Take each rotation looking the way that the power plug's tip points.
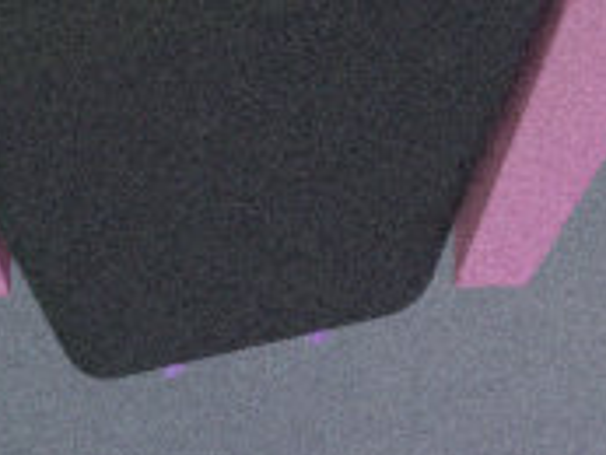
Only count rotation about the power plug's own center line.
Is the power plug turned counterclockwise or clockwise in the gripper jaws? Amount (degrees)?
10° counterclockwise

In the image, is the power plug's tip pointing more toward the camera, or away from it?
away

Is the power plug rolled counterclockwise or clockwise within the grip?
counterclockwise
